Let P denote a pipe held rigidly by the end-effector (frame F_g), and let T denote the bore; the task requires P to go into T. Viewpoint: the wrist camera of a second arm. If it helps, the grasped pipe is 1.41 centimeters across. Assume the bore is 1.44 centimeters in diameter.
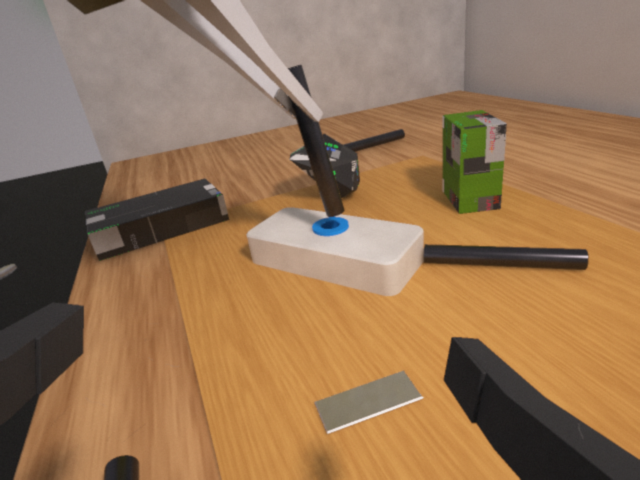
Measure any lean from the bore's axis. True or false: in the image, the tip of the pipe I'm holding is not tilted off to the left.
True
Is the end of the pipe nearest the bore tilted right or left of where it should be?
right
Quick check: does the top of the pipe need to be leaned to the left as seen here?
No.
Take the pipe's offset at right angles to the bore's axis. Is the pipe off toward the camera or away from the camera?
toward the camera
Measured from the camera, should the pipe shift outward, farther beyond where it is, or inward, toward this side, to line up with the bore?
Outward
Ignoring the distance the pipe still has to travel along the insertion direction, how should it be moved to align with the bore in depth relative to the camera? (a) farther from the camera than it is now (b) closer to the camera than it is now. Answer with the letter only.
a
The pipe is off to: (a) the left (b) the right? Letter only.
b
